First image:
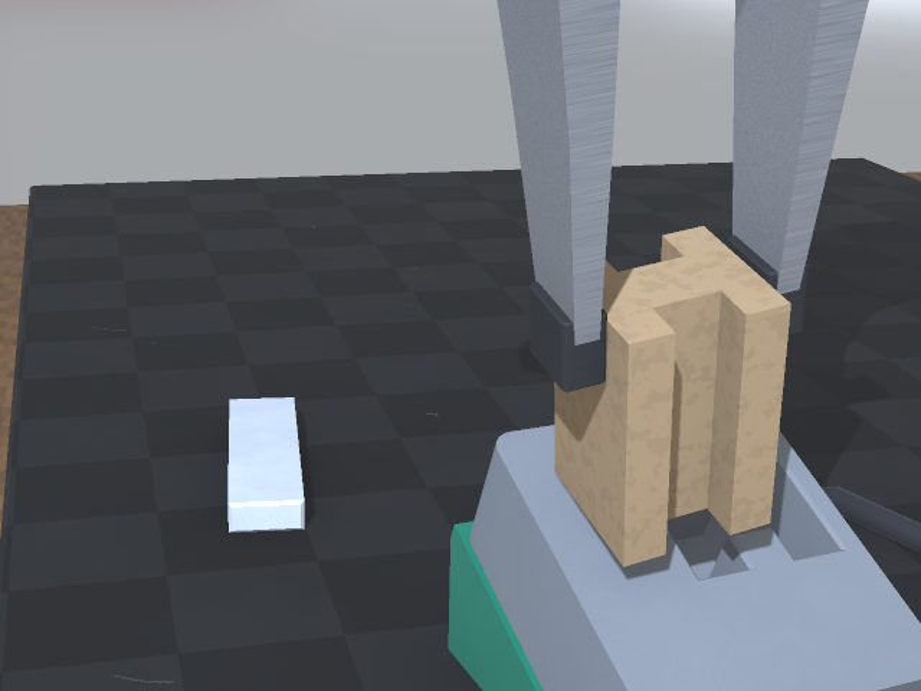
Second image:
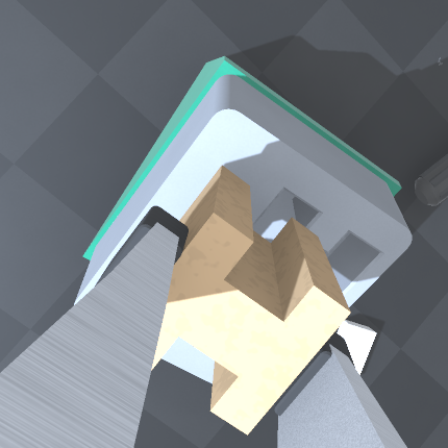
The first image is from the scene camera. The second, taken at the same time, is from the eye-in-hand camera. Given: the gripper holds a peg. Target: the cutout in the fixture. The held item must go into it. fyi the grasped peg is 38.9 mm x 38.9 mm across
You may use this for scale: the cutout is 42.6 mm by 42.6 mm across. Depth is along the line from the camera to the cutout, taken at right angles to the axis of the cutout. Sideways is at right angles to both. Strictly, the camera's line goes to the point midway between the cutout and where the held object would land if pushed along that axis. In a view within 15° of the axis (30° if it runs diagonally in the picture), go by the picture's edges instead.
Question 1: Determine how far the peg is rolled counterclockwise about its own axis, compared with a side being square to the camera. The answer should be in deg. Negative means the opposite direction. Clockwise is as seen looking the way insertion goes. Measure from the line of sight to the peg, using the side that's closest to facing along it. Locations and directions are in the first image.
+29
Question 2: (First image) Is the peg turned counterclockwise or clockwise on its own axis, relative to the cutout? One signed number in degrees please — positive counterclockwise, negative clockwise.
-1
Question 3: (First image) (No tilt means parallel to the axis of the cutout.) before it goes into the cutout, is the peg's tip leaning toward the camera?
yes
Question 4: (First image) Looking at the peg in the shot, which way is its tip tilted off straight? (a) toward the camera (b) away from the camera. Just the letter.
a
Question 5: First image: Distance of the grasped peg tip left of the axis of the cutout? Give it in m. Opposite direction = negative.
+0.0165
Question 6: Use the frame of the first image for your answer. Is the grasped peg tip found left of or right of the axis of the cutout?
Left
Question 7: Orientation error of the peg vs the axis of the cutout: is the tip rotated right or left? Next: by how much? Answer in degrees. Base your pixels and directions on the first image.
15° right
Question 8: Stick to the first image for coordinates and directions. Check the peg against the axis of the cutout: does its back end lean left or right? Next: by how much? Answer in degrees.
15° left
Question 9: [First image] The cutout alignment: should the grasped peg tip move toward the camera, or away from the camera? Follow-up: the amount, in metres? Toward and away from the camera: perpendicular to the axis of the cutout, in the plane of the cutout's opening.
0.0187 m away
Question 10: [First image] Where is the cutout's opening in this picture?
(731, 499)
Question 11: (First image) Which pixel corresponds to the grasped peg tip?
(659, 497)
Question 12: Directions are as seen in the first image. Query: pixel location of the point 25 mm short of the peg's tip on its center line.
(663, 414)
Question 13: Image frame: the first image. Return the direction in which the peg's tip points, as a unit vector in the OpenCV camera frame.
[0.04, 0.84, 0.55]
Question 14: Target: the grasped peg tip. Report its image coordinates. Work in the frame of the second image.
(234, 247)
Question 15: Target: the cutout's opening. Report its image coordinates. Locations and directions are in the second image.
(295, 266)
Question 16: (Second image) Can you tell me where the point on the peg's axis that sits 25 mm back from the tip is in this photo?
(233, 274)
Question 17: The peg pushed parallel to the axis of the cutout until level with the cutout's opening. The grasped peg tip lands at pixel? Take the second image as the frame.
(234, 234)
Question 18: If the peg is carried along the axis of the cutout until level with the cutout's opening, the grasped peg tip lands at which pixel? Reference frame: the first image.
(650, 519)
